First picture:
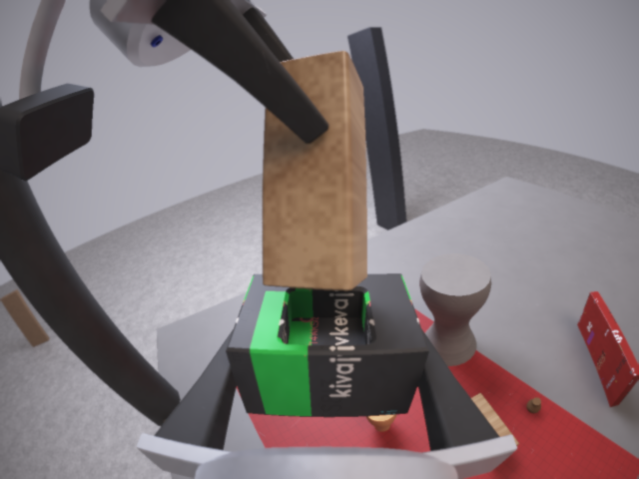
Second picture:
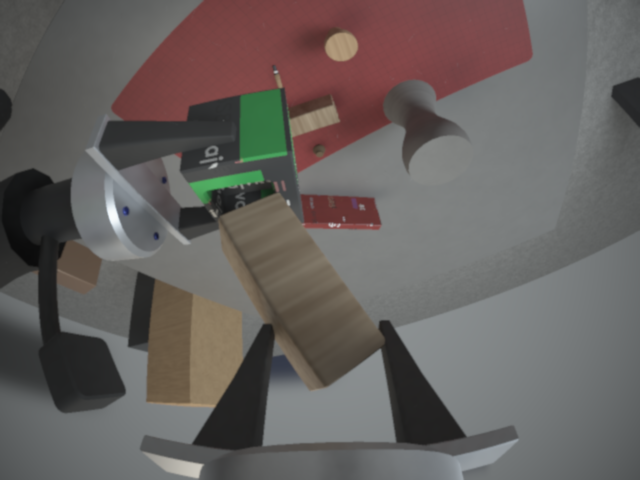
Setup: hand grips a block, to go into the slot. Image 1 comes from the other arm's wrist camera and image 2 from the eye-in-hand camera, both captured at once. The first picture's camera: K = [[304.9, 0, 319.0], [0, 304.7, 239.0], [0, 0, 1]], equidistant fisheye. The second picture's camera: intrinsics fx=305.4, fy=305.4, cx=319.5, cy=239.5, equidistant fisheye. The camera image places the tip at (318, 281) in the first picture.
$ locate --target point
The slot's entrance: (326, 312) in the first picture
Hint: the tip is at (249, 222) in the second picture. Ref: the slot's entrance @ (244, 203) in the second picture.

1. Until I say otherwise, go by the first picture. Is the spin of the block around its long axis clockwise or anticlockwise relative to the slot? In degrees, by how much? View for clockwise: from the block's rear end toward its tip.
clockwise, 16.7°
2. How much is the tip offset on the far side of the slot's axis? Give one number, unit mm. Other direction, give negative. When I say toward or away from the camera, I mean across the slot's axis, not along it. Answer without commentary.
+2.4
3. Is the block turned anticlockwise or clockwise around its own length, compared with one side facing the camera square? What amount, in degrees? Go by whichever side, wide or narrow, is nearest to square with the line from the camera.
clockwise, 18.3°
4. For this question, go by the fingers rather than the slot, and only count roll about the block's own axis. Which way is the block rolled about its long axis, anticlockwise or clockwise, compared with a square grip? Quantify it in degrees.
clockwise, 16.7°
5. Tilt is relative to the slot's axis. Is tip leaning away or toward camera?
toward
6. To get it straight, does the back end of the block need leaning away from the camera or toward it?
Toward the camera
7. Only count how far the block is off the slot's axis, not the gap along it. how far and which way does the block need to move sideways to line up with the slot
2.9 mm right
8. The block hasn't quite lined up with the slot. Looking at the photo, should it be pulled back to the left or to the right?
It should be pulled back to the right.
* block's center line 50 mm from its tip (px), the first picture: (318, 147)
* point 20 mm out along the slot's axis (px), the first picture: (326, 268)
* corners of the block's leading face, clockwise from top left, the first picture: (262, 285), (296, 275), (366, 277), (350, 290)
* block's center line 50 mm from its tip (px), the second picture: (305, 309)
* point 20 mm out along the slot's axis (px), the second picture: (246, 239)
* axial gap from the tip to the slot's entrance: 12.8 mm
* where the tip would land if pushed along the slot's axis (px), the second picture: (247, 199)
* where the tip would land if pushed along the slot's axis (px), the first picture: (319, 308)
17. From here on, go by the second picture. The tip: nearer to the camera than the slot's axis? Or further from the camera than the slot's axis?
nearer
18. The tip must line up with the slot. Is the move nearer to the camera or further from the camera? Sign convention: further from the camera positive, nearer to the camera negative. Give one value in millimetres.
+3.4
